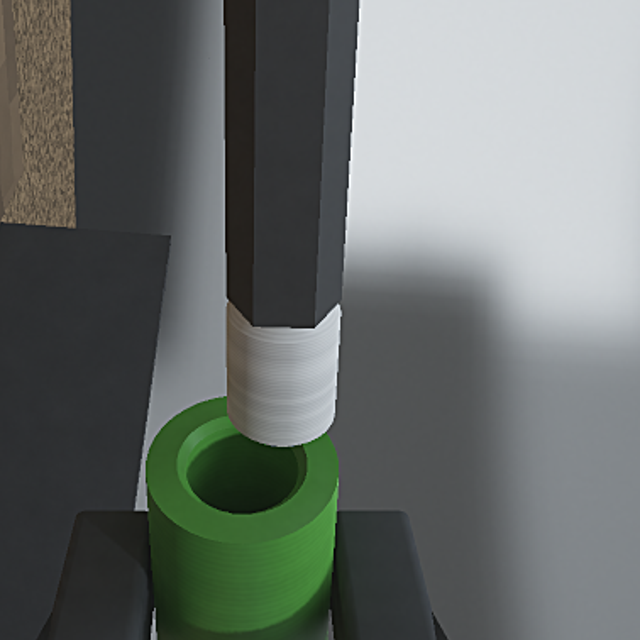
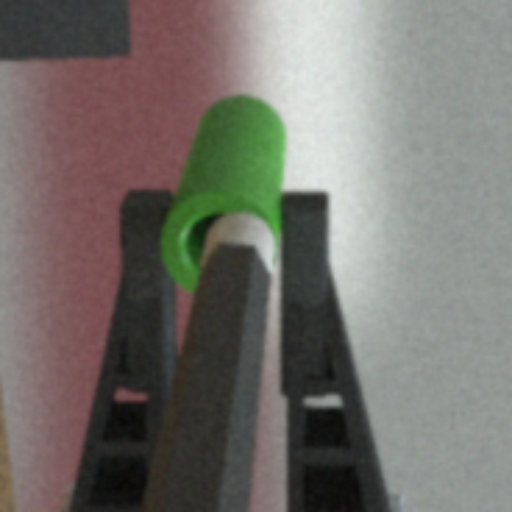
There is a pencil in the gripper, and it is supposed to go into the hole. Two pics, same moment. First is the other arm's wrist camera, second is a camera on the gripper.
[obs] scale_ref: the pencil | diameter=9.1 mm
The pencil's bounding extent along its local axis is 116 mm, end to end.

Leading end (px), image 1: (280, 416)
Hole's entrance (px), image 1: (242, 460)
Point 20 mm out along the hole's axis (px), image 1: (242, 254)
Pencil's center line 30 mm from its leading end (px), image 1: (289, 72)
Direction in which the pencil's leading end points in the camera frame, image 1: [0.00, 0.92, 0.39]
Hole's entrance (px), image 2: (218, 247)
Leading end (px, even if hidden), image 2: (240, 242)
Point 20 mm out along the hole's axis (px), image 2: (206, 305)
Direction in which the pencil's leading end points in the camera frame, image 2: [0.12, -0.32, 0.94]
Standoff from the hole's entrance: 3.0 mm
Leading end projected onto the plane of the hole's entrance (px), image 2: (242, 234)
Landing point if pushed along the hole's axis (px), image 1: (279, 443)
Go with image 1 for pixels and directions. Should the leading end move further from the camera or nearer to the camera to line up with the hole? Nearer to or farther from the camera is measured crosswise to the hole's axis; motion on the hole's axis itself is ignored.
Nearer
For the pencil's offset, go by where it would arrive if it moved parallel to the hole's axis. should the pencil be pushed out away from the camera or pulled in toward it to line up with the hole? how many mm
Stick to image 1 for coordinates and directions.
pulled in toward the camera, 2.0 mm
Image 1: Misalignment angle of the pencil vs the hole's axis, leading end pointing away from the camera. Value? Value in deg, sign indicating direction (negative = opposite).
-1
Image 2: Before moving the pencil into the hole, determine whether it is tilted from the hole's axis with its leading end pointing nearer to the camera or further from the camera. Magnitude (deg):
Further, 1 degree
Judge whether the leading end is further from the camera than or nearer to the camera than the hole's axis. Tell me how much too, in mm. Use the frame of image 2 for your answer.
Nearer, 2.5 mm
